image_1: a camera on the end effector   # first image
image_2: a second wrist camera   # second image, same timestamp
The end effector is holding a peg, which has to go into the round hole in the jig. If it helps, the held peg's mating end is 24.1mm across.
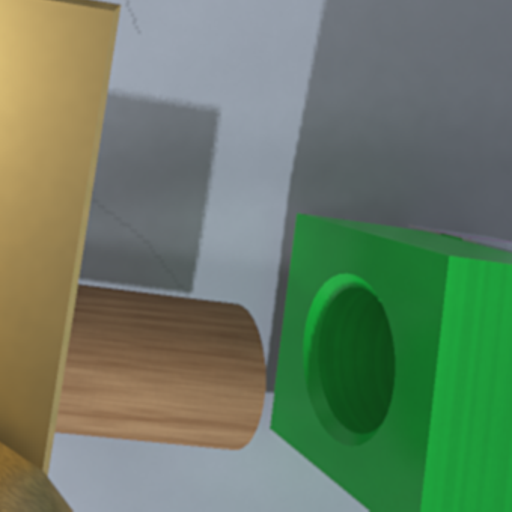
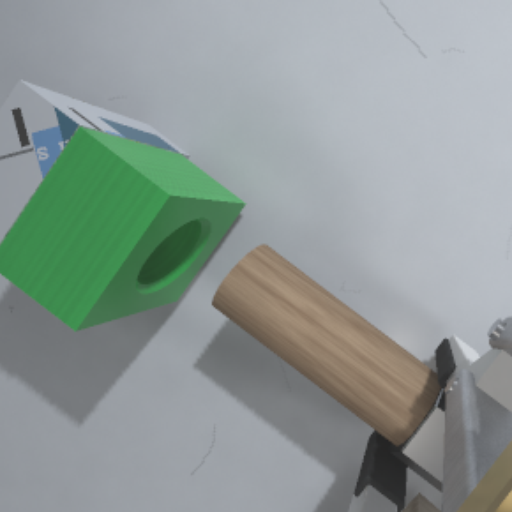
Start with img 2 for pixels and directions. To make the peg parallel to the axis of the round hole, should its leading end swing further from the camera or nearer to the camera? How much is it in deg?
0 degrees
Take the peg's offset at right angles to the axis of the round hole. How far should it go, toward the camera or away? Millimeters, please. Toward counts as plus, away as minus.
+1.2 mm
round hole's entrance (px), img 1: (345, 357)
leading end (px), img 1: (233, 374)
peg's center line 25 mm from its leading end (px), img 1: (95, 359)
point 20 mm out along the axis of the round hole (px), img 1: (237, 344)
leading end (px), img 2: (241, 275)
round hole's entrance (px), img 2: (176, 256)
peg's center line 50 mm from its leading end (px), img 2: (371, 374)
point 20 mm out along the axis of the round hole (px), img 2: (228, 296)
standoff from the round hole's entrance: 18.3 mm
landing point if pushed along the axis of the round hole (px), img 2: (193, 239)
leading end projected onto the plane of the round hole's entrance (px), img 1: (329, 385)
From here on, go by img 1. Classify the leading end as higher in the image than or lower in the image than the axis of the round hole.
lower
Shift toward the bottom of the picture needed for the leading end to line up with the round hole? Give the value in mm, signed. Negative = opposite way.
-5.0
